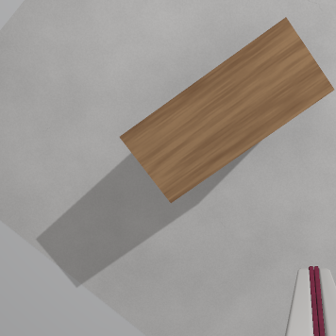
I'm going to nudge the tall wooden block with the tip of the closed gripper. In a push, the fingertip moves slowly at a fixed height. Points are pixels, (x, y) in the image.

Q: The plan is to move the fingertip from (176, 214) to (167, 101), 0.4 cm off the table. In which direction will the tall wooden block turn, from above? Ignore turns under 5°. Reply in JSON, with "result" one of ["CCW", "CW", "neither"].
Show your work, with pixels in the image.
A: In the image, it goes mostly up.
The center of mass is at (236, 106). Projected to the push's height, it's at (243, 101).
The push's line passes left of the center of mass.
Pushing up, left of the center of mass, turns it clockwise.
Answer: {"result": "CW"}
